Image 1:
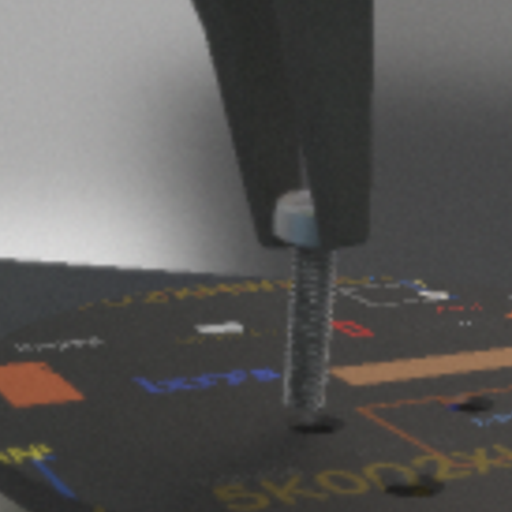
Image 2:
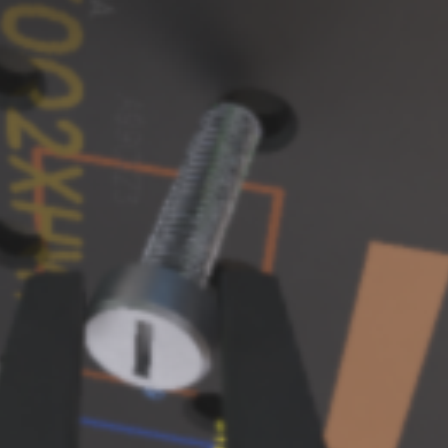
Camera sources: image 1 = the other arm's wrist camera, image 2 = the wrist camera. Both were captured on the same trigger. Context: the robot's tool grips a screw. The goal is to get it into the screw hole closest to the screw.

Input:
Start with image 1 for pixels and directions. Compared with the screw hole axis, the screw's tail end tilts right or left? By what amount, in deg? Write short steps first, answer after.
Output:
Leading end at x=303, y=403
20 mm back along its center line: x=314, y=265
If it were straight, that would be at x=308, y=261
The difference has a component of 6.5 px right
At about 7.47 px/mm, that's 6.5 / 7.47 = 0.9 mm
Its tail end leans asin(0.9 / 20) = 3° that way, so its leading end points left
Answer: right, 3 degrees
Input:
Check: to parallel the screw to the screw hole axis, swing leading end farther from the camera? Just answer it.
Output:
no
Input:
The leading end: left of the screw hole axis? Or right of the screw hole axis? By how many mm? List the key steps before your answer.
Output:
Leading end at x=303, y=403, screw hole at x=313, y=423
Gap along the axis ≈ 3.9 mm
Pushed straight in, it lands at x=302, y=430
Its miss has a component of 11.0 px left
Scale that way ≈ 7.15 px/mm
Offset = 11.0 / 7.15 = 1.5 mm
Answer: left, 1.5 mm
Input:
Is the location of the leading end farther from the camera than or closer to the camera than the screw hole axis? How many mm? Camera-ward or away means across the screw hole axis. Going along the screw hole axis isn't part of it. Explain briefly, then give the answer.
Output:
Image 1: leading end at x=303, y=403, screw hole at x=313, y=423
Image 2: leading end at x=231, y=124, screw hole at x=254, y=121
Let g be the gap along the axis, d the offset away from image 1's camera, and s the offset to the right in image 1
s ≈ -1.5 mm
In image 1 it looks 2.7 mm out along the axis: 0.95 g + 0.32 d = 2.7
In image 2 it looks -2.1 mm across the axis (right is positive): 0.91 d - 0.42 s = -2.1
Solving: g = 3.9 mm, d = -3.0 mm
Answer: closer, 3.0 mm
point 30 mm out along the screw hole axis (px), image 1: x=321, y=212
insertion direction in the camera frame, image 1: [-0.01, 0.96, 0.27]
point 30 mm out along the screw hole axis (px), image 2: x=202, y=357
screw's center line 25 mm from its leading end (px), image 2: x=156, y=316
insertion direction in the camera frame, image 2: [0.20, -0.72, 0.67]
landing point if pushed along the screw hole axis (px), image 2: x=237, y=98
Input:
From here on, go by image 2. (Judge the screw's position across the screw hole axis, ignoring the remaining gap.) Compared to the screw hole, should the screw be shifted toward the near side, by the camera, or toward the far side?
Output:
Toward the far side, 2.7 mm.
